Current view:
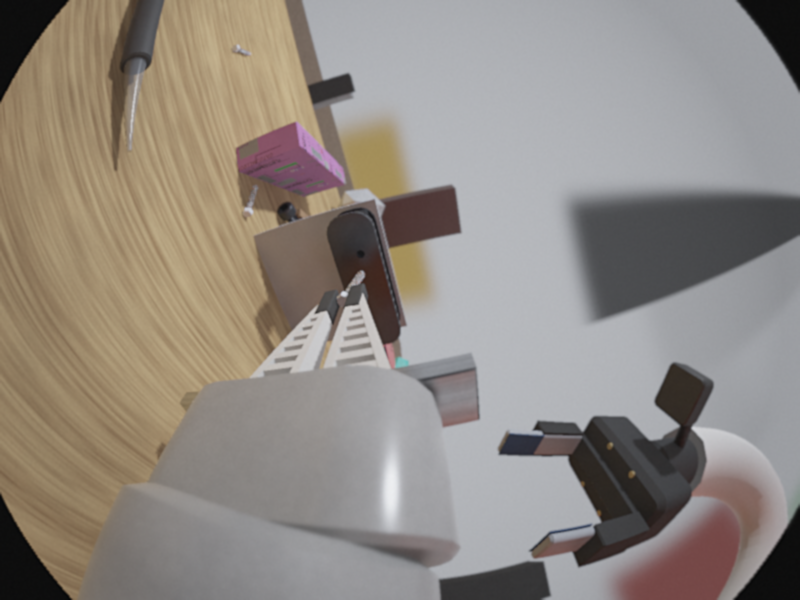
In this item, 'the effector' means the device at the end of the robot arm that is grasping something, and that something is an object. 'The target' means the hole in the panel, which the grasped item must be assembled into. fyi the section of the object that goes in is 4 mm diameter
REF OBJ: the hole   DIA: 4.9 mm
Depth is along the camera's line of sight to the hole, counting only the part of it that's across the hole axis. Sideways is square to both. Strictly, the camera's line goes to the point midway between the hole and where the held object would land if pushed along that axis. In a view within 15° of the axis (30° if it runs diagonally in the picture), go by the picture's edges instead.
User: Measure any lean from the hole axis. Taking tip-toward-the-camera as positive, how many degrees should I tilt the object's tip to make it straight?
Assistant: -7 degrees
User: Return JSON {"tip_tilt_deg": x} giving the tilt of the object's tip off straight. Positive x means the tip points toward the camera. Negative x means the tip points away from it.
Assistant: {"tip_tilt_deg": 7}
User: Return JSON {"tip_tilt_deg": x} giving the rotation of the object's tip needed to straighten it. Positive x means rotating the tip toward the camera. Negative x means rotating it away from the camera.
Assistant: {"tip_tilt_deg": -7}
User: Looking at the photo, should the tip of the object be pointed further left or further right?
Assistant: It should be pointed further left.
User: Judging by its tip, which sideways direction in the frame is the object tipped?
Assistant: Right
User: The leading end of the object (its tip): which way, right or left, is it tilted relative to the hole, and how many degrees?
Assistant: Right, 9°
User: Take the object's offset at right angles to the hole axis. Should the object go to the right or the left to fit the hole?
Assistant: It should go to the left.
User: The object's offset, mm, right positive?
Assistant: 4.0 mm
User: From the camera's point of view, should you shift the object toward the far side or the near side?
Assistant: The near side
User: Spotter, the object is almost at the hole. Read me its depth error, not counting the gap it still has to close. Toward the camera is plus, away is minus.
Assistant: -6.5 mm
